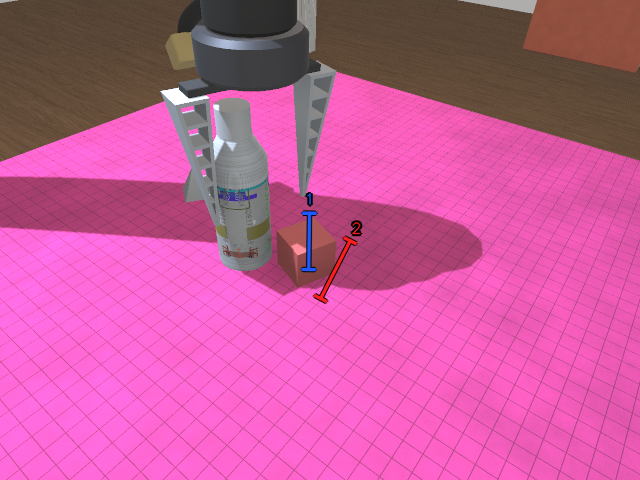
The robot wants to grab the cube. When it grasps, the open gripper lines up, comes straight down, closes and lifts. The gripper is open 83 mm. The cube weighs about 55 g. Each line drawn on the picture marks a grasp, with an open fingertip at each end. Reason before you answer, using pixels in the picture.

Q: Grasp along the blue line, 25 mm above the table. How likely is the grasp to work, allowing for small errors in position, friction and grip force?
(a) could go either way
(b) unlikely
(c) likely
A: Open fingertips: [309, 213] and [308, 269]
Way in: clear.
The fingers overlap it by 15 mm from their tips.
Width at the pads: 47 mm
Once gripped, the pads press on it about 15° from head-on.
Weight: about 55 g
Center of mass: [305, 252], 4 mm horizontally from the middle of where it's gripped
The pads can hold that.
Answer: c
